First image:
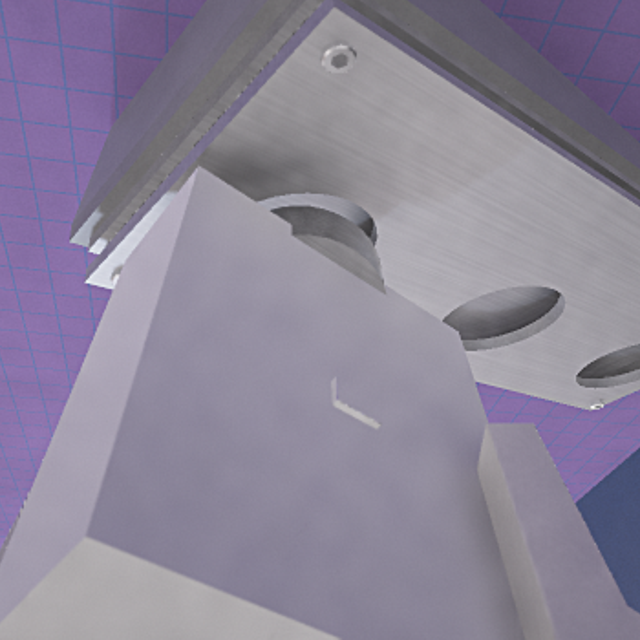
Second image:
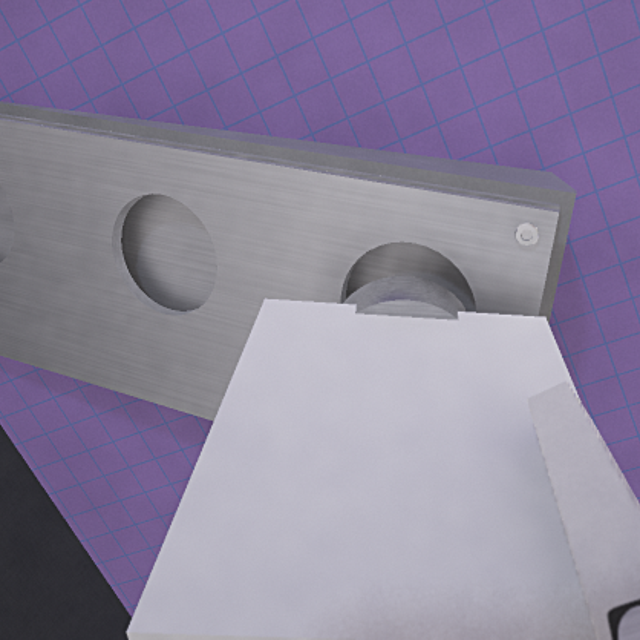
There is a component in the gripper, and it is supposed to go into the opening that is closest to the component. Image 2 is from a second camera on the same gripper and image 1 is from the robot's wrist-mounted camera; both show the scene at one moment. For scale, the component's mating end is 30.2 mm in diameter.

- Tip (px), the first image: (298, 272)
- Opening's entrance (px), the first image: (293, 248)
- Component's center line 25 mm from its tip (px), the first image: (298, 373)
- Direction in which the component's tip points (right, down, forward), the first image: [-0.01, -0.48, 0.88]
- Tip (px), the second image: (402, 331)
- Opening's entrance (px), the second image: (406, 311)
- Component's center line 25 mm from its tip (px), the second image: (402, 416)
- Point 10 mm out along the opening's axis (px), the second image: (393, 327)
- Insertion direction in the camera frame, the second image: [0.28, -0.24, 0.93]
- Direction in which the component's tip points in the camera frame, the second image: [-0.01, -0.48, 0.88]
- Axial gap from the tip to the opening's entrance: 7.0 mm
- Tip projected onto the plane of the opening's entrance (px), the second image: (411, 319)
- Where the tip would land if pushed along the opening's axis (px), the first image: (293, 241)
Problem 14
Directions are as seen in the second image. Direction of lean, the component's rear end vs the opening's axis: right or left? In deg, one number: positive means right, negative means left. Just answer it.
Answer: +17
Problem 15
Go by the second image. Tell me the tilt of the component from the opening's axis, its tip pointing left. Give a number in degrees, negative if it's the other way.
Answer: +17
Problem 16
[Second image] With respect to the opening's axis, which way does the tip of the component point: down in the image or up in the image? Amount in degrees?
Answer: 14 degrees up
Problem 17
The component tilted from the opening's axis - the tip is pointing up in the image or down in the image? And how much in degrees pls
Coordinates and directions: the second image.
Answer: 14 degrees up
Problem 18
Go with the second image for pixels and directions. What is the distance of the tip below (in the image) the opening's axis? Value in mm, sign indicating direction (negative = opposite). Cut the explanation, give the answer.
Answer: +2.0
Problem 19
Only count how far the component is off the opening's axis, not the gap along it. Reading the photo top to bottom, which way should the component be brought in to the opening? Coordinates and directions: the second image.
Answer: Toward the top
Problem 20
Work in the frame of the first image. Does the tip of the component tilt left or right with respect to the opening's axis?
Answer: Right
